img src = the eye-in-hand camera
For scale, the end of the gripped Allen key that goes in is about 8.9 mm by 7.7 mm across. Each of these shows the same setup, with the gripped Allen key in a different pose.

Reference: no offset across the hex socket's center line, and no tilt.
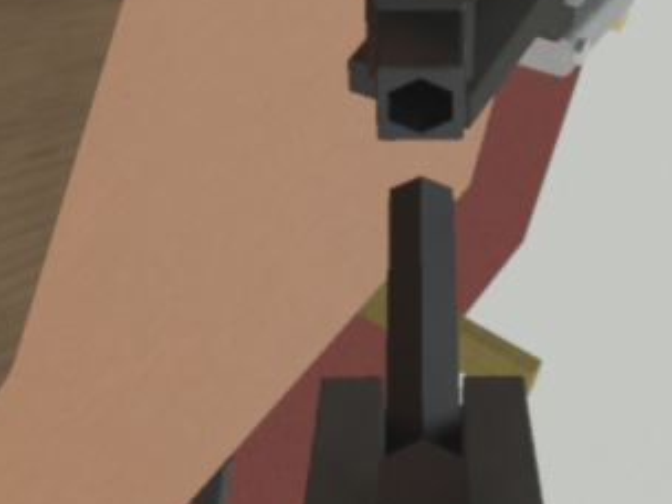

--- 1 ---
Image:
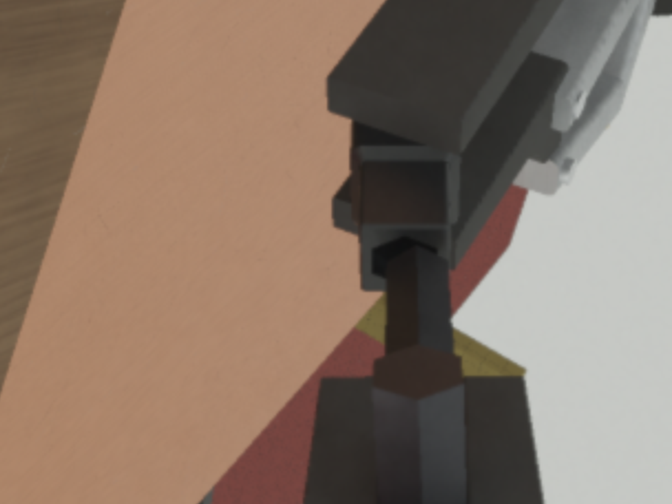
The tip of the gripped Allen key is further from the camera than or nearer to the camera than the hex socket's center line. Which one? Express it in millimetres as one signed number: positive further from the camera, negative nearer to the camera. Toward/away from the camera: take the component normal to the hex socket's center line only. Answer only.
0
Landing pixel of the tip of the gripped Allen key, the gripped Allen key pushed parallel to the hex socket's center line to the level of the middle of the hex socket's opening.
(417, 258)

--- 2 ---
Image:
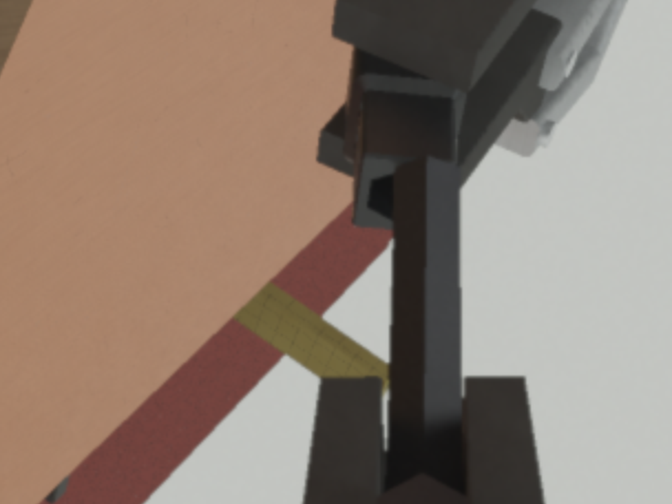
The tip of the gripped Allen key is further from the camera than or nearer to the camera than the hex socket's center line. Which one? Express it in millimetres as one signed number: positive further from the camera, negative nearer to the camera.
-6
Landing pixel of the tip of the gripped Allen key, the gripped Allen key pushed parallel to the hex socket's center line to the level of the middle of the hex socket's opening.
(427, 162)

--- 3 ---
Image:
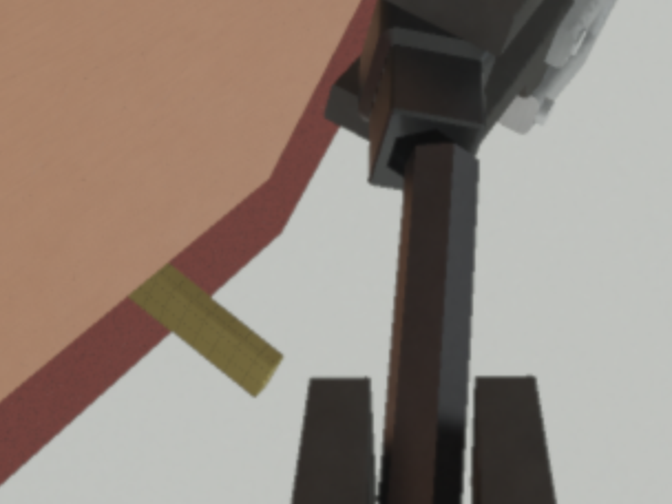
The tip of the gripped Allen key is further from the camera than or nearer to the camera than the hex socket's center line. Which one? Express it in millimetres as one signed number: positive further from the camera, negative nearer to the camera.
-2
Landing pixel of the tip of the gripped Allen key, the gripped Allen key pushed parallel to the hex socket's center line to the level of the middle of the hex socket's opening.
(442, 148)

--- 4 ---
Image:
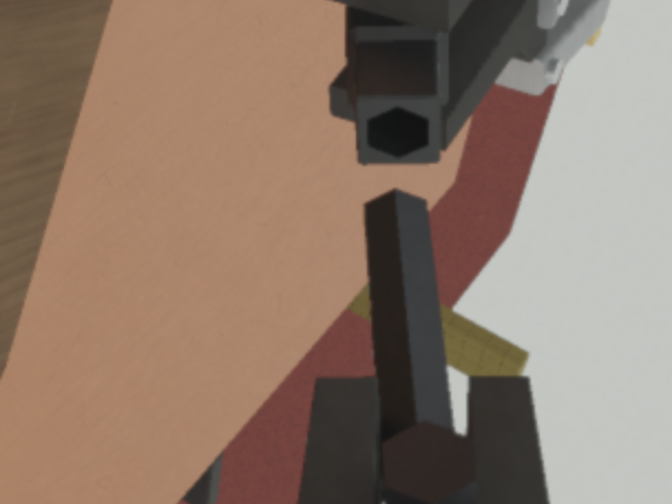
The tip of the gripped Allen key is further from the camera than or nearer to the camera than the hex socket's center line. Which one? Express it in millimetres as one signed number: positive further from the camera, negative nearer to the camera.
-6
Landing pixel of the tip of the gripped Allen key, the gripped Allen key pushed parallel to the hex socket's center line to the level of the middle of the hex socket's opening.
(394, 98)

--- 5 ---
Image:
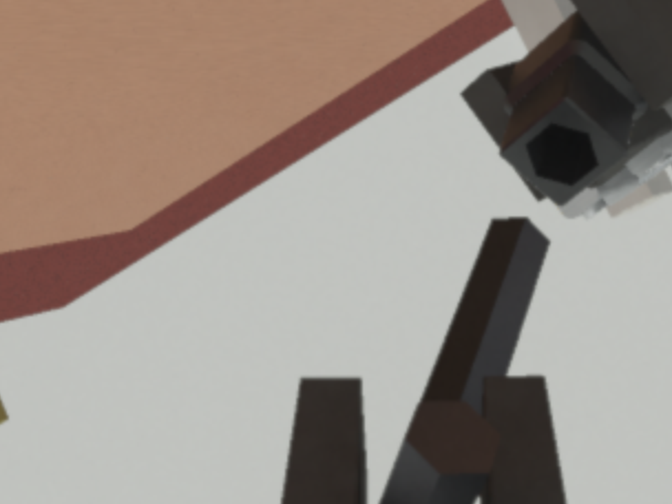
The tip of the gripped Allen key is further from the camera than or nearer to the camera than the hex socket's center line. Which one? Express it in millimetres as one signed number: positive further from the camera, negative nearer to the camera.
+5
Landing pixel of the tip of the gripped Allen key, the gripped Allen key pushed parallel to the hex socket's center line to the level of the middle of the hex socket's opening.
(532, 181)

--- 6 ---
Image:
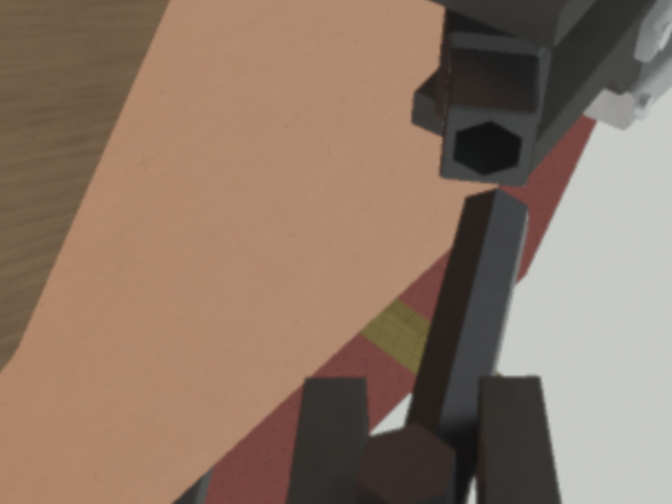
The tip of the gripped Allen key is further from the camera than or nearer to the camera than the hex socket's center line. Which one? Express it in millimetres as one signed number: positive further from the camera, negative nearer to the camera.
0
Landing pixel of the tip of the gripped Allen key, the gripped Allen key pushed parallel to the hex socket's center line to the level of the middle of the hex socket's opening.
(500, 149)

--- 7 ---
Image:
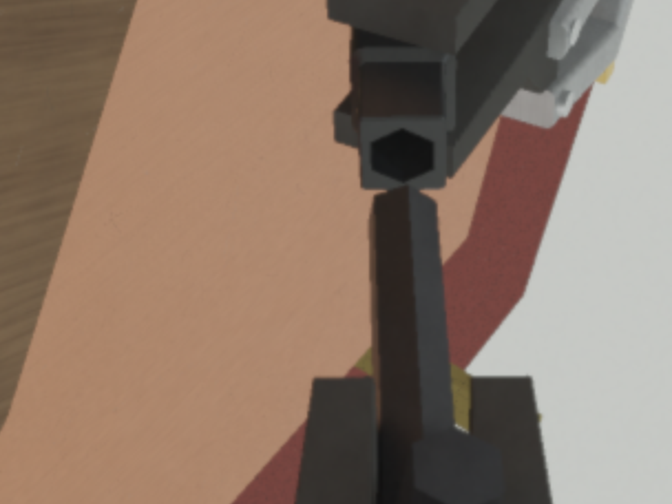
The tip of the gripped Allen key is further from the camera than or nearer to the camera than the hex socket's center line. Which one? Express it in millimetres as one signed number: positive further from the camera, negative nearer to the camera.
-5
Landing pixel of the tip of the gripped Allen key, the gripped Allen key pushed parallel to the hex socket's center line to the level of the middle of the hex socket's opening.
(402, 129)
